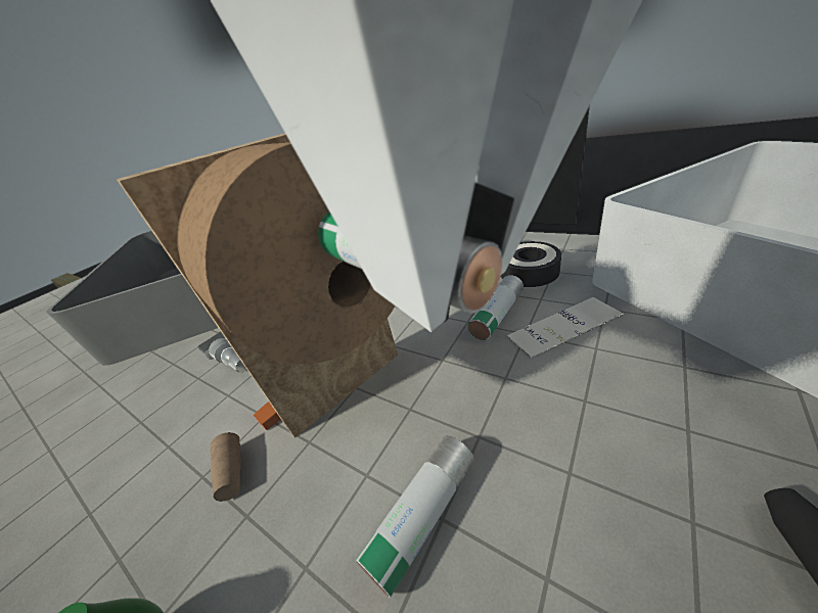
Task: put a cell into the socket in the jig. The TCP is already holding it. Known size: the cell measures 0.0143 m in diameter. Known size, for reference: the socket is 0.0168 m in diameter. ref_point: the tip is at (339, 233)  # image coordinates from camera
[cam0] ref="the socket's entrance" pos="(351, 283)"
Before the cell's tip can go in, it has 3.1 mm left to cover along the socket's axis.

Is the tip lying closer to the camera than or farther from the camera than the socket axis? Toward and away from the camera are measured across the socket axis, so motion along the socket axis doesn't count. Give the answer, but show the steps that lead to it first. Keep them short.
Tip at (339, 233), socket at (351, 283)
Gap along the axis ≈ 3.1 mm
Pushed straight in, it lands at (333, 231)
Its miss has a component of 34.7 px closer to the camera
Scale that way ≈ 2.69 px/mm
Offset = 34.7 / 2.69 = 12.9 mm
Answer: Closer
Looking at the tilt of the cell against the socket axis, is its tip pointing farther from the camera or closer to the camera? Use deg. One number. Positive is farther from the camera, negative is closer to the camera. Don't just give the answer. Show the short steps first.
Tip at (339, 233)
50 mm back along its center line: (483, 279)
If it were straight, that would be at (480, 273)
The difference has a component of 4.7 px farther from the camera
At about 2.81 px/mm, that's 4.7 / 2.81 = 1.7 mm
Its back end leans asin(1.7 / 50) = 2° that way, so its tip points closer to the camera
Answer: -2
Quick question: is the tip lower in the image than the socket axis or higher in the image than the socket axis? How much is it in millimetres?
Higher, 13.3 mm
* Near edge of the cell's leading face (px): (319, 223)
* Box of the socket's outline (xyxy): [329, 258, 372, 307]
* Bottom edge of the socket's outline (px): (343, 307)
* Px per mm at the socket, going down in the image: 3.0
